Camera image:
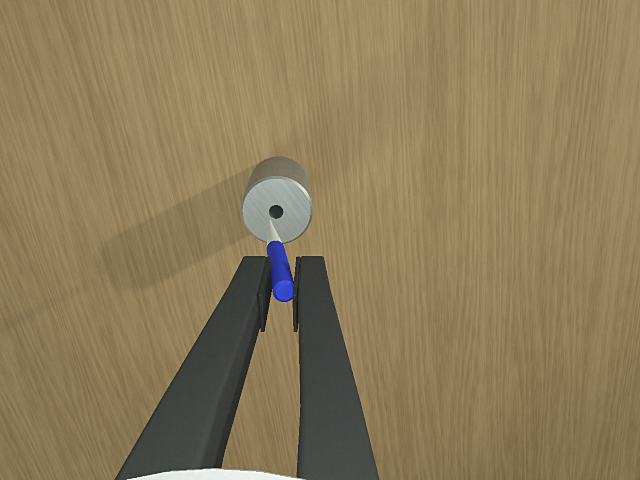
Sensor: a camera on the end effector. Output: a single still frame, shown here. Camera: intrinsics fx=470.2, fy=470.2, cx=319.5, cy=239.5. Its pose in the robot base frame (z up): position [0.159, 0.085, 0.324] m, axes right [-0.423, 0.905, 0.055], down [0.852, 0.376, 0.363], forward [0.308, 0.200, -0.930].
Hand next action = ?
Tilt the held nozzle's tail end 5° left and 6° to the far side, pivoting on its tip. Shift the held nozzle 3.0 mm right and 2.0 mm to the near side. Then slide it straight in.
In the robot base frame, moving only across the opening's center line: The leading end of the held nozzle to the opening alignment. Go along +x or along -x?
-x
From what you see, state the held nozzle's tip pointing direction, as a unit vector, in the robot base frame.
[0.13, -0.04, -0.99]
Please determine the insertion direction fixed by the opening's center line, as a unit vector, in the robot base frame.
[0.00, 0.00, -1.00]
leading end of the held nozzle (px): [269, 221]
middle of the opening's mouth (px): [276, 211]
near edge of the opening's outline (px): [276, 204]
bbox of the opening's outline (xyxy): [268, 204, 283, 218]
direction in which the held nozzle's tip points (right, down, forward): [-0.15, -0.27, 0.95]
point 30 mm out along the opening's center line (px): [274, 229]
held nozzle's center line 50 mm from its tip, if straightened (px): [264, 256]
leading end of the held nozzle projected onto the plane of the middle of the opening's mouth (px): [270, 214]
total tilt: 8°
